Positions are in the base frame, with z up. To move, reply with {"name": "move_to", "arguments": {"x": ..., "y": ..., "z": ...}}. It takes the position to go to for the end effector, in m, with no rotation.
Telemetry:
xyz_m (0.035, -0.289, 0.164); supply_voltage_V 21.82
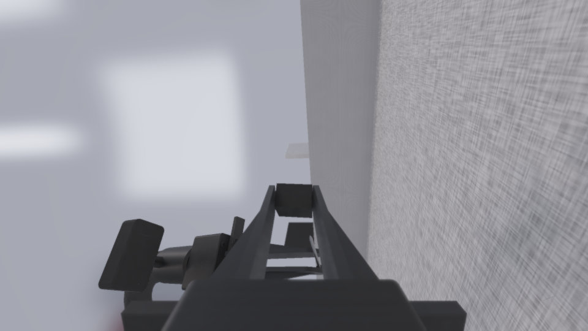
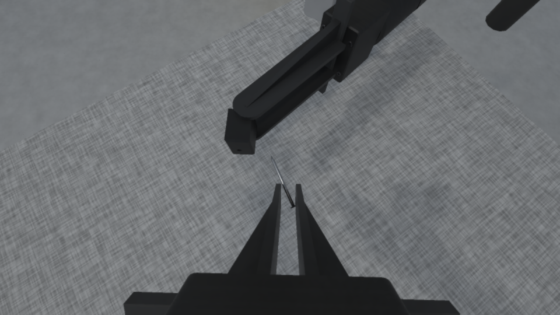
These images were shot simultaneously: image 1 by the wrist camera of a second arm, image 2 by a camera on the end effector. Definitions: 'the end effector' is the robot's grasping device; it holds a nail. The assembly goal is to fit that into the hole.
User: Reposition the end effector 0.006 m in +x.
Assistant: {"name": "move_to", "arguments": {"x": 0.041, "y": -0.289, "z": 0.164}}
